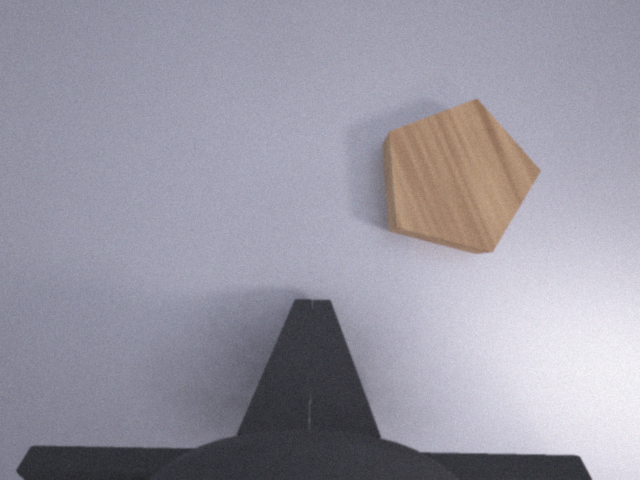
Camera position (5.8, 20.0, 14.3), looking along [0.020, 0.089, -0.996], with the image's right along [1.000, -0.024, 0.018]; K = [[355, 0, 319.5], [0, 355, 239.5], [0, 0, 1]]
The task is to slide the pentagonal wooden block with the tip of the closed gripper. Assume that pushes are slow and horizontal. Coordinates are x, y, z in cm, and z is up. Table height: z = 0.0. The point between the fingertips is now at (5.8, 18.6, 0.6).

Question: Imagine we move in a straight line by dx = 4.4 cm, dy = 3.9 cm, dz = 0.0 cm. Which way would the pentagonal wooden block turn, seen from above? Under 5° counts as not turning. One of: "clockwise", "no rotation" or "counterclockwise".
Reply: no rotation

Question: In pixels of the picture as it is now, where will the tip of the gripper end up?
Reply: (423, 204)
